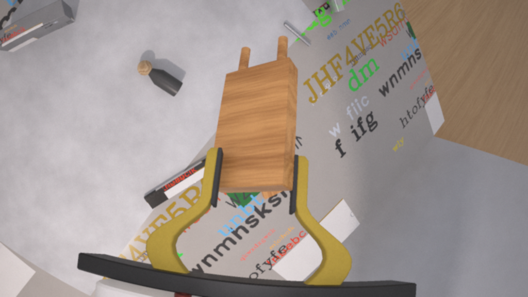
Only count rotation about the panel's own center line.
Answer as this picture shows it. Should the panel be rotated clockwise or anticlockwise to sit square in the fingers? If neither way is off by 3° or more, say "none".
Clockwise

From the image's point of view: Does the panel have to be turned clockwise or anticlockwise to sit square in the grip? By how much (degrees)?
31° clockwise
